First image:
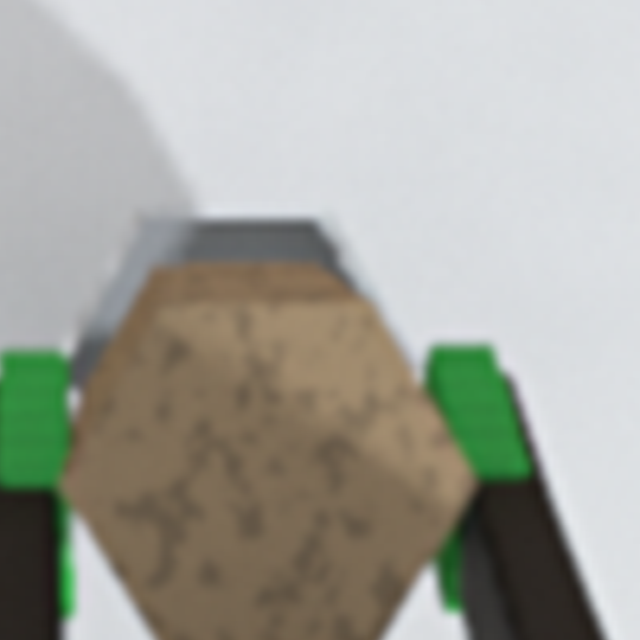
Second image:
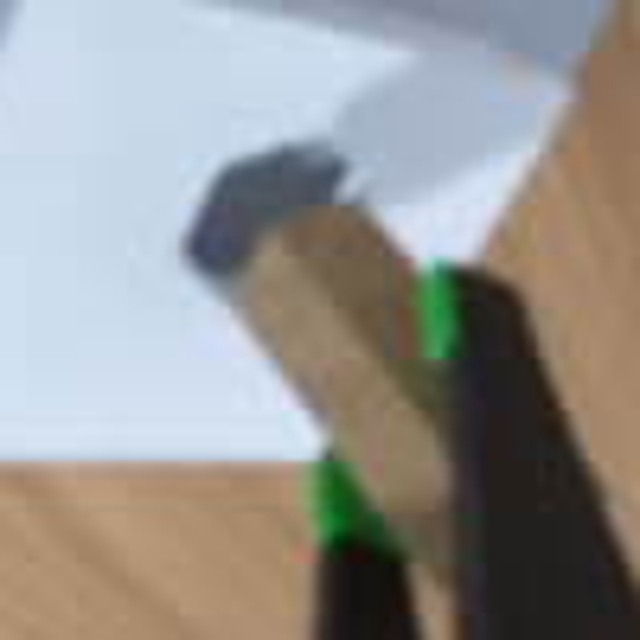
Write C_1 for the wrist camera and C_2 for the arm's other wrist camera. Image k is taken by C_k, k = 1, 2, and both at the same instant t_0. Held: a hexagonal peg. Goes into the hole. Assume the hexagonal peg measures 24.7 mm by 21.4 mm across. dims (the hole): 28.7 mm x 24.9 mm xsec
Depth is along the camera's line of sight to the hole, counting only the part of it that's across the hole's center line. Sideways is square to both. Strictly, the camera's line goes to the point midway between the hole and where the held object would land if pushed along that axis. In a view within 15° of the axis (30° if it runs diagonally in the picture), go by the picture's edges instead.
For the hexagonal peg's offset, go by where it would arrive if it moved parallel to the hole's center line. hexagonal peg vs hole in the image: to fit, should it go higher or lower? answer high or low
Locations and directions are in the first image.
high
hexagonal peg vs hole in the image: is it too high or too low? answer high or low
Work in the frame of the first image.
low
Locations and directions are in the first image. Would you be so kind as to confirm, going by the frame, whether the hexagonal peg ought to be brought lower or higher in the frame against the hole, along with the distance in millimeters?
Higher, 1.4 mm
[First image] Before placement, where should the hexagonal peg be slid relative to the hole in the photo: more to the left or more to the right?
It should be slid more to the right.
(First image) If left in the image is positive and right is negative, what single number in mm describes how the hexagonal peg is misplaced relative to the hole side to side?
+1.2 mm
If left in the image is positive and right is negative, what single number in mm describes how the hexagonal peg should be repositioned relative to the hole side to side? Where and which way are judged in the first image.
-1.2 mm
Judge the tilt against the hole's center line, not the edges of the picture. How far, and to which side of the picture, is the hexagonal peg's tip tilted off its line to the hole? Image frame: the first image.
2° to the right
